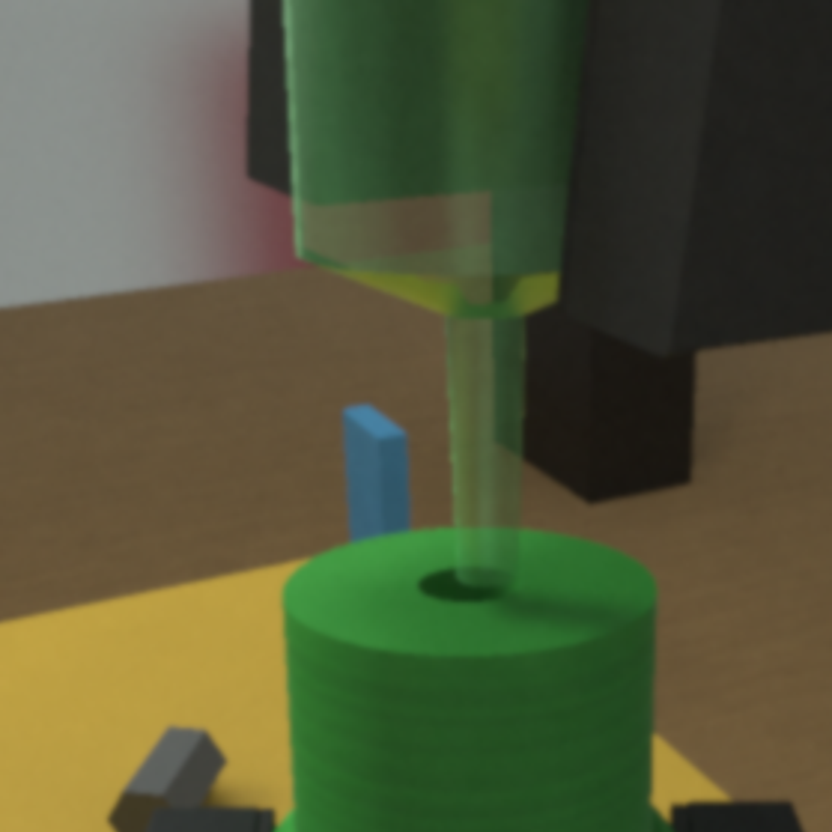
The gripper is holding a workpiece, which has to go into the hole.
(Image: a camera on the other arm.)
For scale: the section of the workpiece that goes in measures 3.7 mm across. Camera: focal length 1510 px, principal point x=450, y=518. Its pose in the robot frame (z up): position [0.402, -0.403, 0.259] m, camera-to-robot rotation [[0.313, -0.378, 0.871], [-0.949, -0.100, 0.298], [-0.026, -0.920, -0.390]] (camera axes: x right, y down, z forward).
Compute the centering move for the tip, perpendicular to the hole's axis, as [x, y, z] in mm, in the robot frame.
[2.3, 1.7, -0.3]
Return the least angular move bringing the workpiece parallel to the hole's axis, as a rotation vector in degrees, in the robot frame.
[0, 0, 0]
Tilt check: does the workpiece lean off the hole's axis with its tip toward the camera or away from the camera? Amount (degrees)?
0°
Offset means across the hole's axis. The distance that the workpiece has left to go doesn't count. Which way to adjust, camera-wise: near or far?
Far.
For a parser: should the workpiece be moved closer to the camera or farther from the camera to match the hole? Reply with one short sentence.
It should be moved farther from the camera.
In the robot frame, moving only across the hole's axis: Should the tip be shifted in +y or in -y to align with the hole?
+y
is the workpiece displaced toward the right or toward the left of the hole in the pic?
toward the right
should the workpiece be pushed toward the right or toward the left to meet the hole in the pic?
toward the left
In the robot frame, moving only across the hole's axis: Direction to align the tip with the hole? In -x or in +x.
+x
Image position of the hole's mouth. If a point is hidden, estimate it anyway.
x=469, y=584
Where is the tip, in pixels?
x=488, y=576
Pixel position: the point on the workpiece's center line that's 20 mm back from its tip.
x=483, y=159
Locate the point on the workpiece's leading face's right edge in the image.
x=518, y=576
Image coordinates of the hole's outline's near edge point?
x=469, y=602
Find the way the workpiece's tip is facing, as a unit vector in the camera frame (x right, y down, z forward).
[0.02, 0.95, 0.30]
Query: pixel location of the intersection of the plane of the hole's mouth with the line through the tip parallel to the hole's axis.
x=488, y=602
